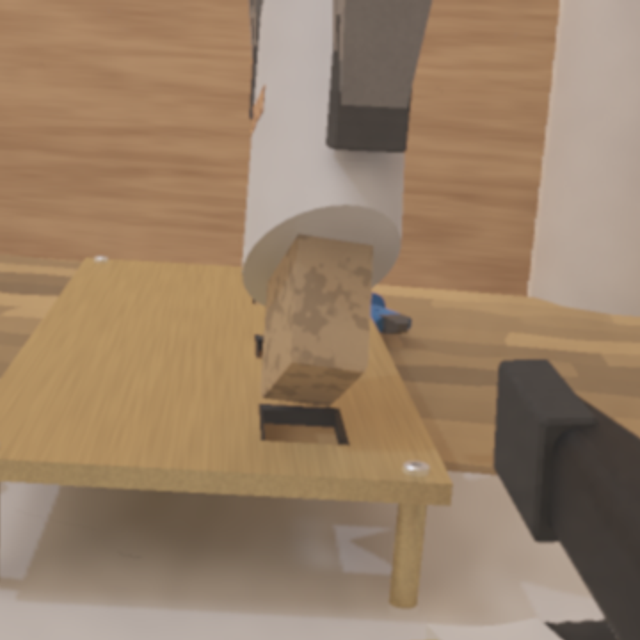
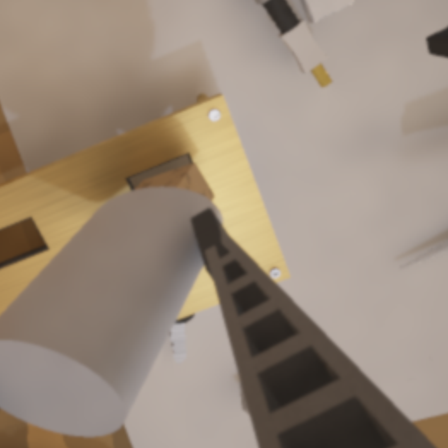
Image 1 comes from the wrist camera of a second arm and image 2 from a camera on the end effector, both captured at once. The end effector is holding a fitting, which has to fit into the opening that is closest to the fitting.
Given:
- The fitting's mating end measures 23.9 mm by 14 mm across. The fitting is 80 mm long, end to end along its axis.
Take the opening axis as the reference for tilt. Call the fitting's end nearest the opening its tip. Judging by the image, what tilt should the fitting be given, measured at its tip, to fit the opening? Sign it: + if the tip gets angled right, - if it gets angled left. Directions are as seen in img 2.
-32°
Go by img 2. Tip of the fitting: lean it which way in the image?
Left
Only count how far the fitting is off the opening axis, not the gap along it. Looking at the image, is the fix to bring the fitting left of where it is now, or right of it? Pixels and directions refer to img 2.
The fix is to bring it left.
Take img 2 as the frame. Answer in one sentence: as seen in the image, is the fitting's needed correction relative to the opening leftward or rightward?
Its needed correction is leftward.
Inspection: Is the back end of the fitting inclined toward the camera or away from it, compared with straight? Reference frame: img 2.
The back end is inclined 4° away from the camera.
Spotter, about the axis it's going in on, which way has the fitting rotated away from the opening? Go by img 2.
Counterclockwise
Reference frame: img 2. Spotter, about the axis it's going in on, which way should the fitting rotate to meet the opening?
Clockwise
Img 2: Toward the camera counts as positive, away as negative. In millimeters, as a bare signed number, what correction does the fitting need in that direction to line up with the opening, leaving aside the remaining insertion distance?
-1.6
